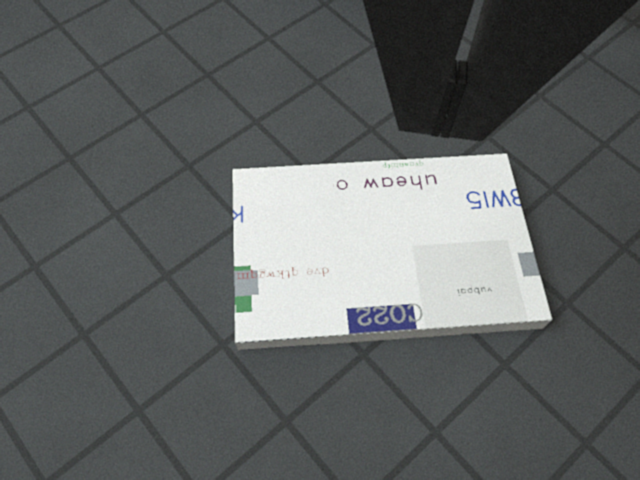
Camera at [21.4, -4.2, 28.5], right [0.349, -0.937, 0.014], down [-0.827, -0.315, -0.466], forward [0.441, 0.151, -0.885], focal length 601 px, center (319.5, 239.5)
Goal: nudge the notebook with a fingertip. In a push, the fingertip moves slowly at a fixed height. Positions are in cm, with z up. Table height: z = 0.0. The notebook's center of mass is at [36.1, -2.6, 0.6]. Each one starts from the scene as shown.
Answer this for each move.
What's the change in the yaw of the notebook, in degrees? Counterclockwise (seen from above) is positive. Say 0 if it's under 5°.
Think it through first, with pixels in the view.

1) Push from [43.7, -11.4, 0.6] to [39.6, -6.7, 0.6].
Center of mass: [381, 245]
Path: [573, 182] to [474, 215]
Looking along the push, its line passes 0.1 cm left of the center of mass.
That leaves almost no lever to turn it.
Answer: 0

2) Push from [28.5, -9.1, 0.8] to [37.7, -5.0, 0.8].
Center of mass: [381, 245]
Path: [469, 430] to [435, 232]
Looking along the push, its line passes 2.9 cm right of the center of mass.
Pushing on the right turns it counterclockwise.
Answer: 24

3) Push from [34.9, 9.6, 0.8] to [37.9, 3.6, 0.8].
Center of mass: [381, 245]
Path: [161, 192] to [284, 181]
Looking along the push, its line passes 4.4 cm left of the center of mass.
Pushing on the left turns it clockwise.
Answer: -13

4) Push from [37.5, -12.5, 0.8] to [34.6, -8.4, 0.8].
Center of mass: [381, 245]
Path: [577, 283] to [485, 307]
Looking along the push, its line passes 4.6 cm left of the center of mass.
Pushing on the left turns it clockwise.
Answer: -14

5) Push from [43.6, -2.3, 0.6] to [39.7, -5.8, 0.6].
Center of mass: [381, 245]
Path: [416, 136] to [459, 209]
Looking along the push, its line passes 4.9 cm left of the center of mass.
Pushing on the left turns it clockwise.
Answer: -19

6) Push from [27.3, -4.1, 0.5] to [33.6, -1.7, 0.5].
Center of mass: [381, 245]
Path: [354, 417] to [349, 282]
Looking along the push, its line passes 1.7 cm left of the center of mass.
Pushing on the left turns it clockwise.
Answer: -14
